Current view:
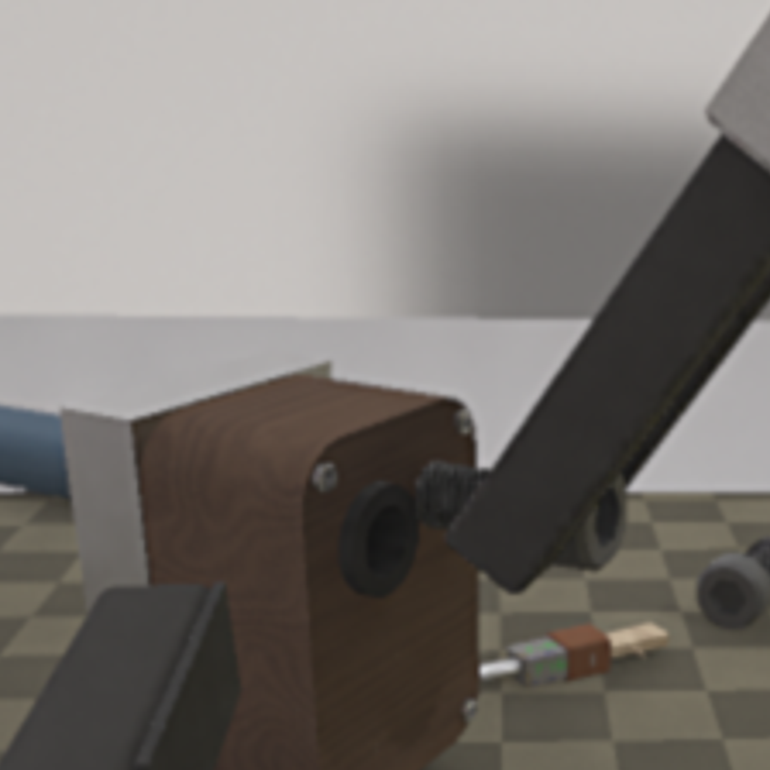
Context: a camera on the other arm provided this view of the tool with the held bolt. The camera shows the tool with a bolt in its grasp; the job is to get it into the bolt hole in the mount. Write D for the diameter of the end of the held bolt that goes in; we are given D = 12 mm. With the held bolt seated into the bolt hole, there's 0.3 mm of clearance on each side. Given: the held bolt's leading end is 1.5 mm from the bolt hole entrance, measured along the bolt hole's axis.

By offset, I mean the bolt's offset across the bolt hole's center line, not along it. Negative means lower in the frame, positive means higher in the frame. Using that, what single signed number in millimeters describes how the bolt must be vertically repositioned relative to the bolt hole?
-9.4 mm

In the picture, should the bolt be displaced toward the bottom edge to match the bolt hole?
Yes

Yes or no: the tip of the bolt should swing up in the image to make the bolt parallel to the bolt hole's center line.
yes

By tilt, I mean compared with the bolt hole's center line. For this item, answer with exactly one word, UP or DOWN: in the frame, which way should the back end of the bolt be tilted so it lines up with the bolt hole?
DOWN

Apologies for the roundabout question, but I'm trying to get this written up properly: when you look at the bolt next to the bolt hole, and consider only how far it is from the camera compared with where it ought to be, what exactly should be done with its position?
Move it closer to the camera

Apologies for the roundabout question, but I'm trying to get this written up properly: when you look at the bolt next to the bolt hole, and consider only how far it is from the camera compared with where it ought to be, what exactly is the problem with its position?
It's too far from the camera
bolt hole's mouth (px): (387, 541)
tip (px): (432, 494)
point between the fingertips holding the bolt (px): (532, 524)
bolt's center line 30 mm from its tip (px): (585, 514)
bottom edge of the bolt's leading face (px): (427, 527)
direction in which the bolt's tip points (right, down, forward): [-0.90, -0.14, 0.40]
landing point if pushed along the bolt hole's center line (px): (425, 493)
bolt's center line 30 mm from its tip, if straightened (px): (583, 523)
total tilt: 3°
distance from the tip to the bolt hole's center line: 0.0129 m
